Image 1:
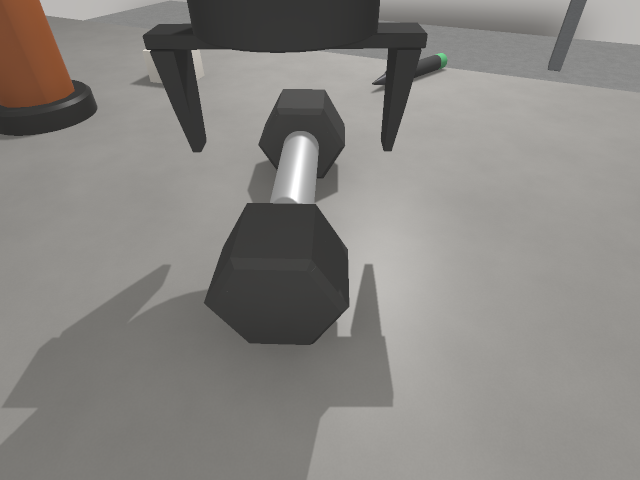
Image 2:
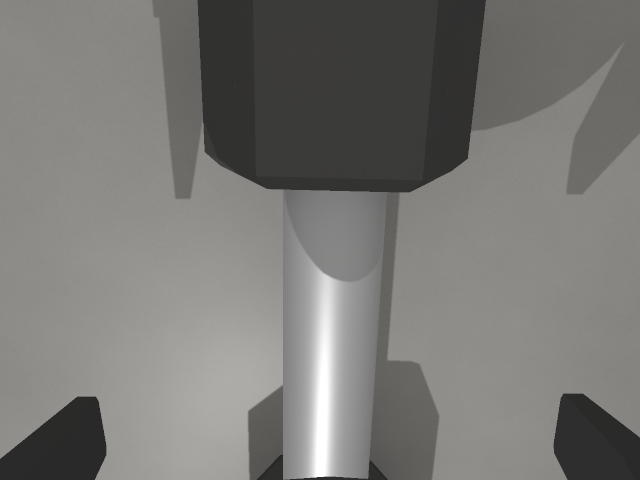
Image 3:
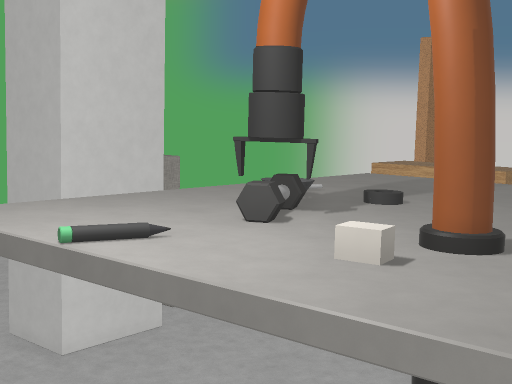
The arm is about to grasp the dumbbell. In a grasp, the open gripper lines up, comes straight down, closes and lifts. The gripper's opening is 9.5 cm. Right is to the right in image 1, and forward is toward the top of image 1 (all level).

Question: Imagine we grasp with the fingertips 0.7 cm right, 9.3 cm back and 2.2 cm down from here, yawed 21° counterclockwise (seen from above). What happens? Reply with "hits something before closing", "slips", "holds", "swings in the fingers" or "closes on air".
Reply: slips
